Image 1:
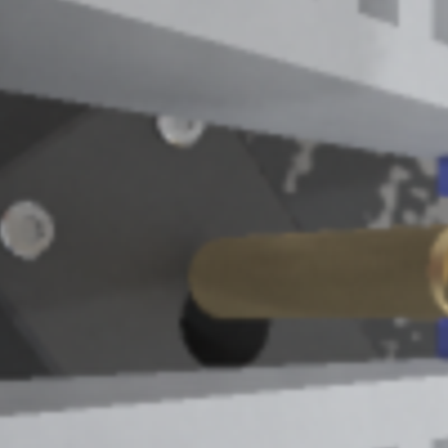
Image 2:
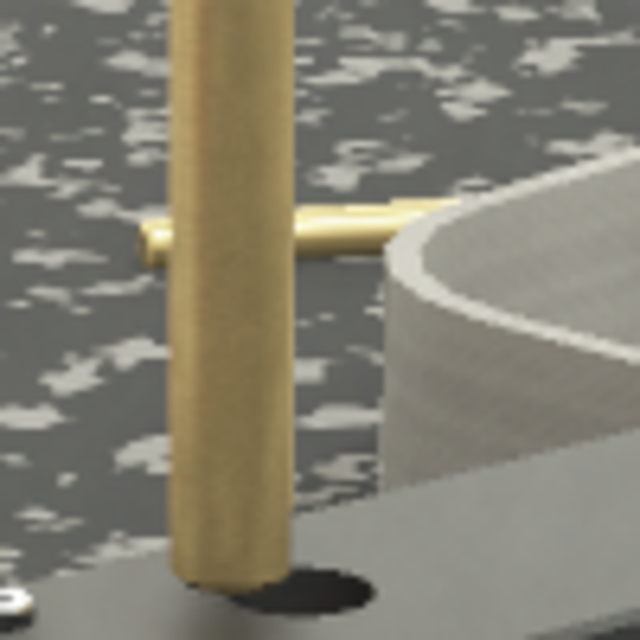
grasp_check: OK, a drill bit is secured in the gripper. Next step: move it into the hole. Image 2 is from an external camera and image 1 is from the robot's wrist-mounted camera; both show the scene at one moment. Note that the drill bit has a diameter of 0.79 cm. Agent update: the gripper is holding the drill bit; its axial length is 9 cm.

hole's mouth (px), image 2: (300, 591)

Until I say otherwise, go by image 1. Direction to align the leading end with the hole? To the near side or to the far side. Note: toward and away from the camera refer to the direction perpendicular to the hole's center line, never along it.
far side

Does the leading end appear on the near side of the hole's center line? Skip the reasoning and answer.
yes
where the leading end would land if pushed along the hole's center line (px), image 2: (231, 598)
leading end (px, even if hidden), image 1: (221, 277)
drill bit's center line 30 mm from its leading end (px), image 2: (232, 132)
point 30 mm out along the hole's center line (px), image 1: (400, 328)
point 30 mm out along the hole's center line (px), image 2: (306, 147)
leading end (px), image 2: (231, 578)
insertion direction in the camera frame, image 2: [0.00, 0.93, 0.36]
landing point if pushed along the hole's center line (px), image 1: (215, 278)
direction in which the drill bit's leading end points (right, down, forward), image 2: [0.01, 0.93, 0.36]
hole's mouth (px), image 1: (226, 323)
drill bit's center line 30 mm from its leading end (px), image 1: (399, 273)

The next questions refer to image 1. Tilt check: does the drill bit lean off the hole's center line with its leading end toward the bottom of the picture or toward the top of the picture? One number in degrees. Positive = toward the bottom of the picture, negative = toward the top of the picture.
1
